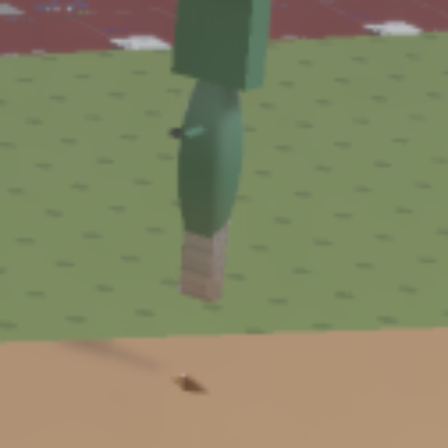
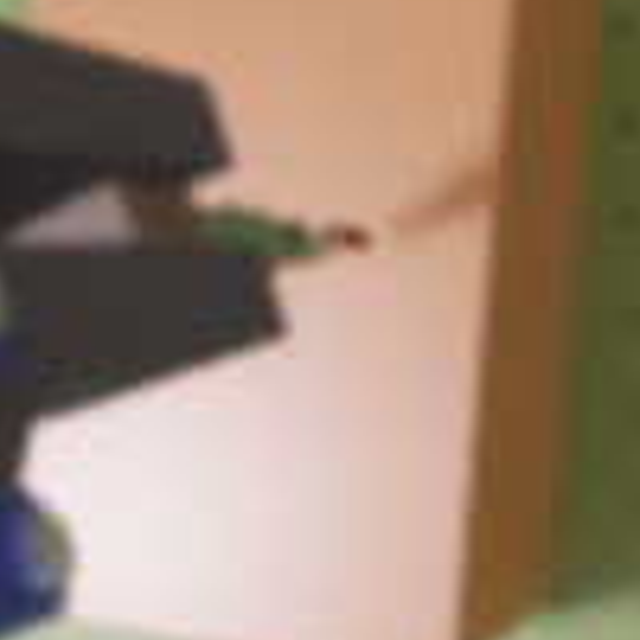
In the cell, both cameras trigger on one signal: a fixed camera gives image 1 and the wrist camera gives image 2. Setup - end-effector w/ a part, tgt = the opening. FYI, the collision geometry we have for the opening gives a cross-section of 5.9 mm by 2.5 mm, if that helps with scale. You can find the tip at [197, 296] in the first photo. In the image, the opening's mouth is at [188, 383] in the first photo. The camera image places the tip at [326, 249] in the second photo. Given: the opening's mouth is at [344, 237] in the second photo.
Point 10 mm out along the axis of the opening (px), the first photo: [198, 299]
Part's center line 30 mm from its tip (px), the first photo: [220, 37]
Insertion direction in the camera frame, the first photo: [-0.08, 0.91, 0.41]
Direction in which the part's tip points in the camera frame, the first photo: [-0.04, 0.91, 0.42]
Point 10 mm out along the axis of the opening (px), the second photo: [310, 240]
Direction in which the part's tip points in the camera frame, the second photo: [0.42, 0.00, 0.91]
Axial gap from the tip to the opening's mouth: 10 mm
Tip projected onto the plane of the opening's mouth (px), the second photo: [359, 246]
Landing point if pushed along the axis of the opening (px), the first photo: [187, 378]

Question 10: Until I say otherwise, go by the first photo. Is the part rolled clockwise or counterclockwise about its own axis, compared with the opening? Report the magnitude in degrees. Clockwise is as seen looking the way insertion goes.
Can't tell exactly from this view: probably between 9.0° counterclockwise and 40.0° counterclockwise. A closer look or another angle would help.

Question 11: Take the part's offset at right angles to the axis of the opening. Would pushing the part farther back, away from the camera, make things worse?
Yes

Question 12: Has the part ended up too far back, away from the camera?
Yes
